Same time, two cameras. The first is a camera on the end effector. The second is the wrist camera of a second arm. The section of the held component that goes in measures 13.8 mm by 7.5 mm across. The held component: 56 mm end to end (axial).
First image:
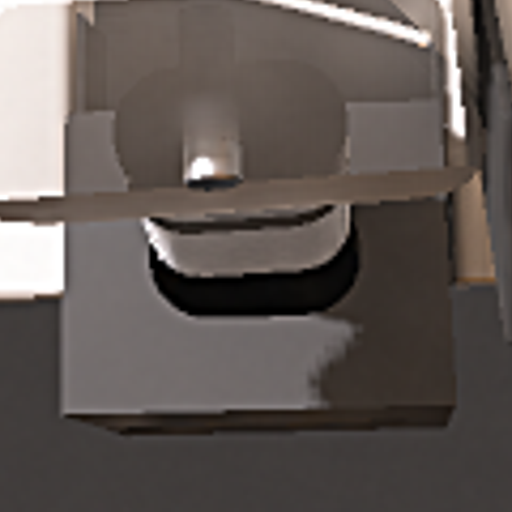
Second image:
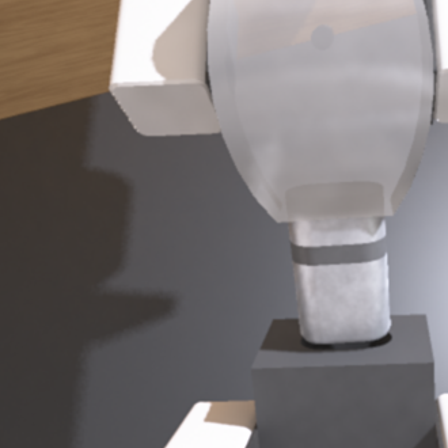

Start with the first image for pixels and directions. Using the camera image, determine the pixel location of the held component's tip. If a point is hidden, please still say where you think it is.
(250, 219)

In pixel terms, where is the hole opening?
(254, 254)

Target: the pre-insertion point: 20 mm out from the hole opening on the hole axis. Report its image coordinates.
(233, 213)

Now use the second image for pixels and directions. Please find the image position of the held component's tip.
(345, 331)

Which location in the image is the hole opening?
(346, 338)

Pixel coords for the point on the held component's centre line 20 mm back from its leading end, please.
(335, 206)

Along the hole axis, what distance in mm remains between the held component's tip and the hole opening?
2.1 mm

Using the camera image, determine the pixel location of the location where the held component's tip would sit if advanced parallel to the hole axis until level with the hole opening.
(346, 343)

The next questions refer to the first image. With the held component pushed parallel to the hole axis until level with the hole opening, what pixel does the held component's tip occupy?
(252, 223)

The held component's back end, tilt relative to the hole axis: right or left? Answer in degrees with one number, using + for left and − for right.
-0.7

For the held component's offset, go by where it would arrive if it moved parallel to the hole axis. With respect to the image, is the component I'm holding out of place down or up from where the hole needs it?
up

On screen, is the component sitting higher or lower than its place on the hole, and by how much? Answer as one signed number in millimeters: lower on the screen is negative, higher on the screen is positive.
+2.0 mm

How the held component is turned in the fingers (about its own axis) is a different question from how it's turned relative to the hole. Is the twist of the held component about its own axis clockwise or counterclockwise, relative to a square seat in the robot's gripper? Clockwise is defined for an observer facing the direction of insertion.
counterclockwise

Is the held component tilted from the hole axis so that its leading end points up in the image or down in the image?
down

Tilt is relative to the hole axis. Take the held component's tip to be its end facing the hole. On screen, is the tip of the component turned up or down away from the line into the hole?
down
